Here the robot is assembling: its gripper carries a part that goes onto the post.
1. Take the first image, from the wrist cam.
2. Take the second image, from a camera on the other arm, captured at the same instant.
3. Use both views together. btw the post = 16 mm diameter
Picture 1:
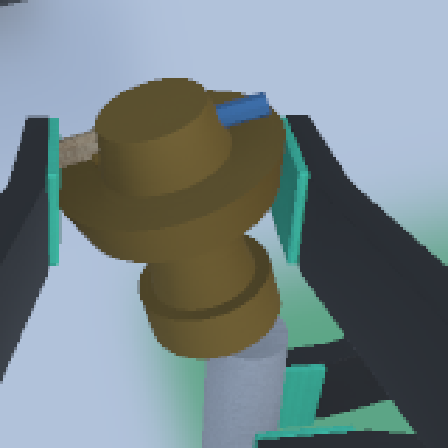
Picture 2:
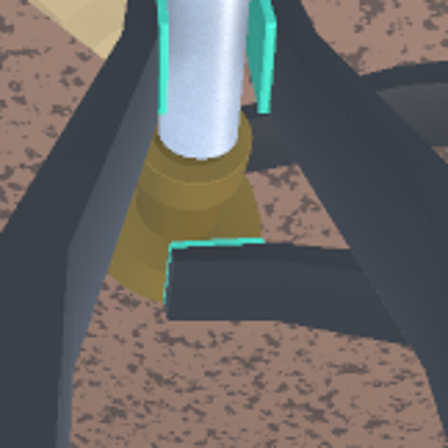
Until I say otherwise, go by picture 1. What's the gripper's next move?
Swing the part's back end 16° to the right, pivoting on its leading end. Shift the part 7 mm to the right and 2 mm further from the camera. Then slide it straight on.
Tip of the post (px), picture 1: (248, 331)
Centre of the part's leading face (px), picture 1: (215, 312)
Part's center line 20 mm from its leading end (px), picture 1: (190, 234)
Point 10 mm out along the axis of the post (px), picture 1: (251, 293)
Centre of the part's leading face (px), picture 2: (192, 132)
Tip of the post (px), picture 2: (198, 132)
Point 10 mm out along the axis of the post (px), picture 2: (196, 169)
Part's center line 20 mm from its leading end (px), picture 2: (182, 182)
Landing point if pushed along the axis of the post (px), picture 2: (193, 111)
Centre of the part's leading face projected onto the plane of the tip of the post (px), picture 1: (214, 333)
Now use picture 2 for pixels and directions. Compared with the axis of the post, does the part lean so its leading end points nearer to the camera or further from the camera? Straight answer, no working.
Nearer
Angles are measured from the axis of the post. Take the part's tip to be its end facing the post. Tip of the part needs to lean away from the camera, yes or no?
Yes
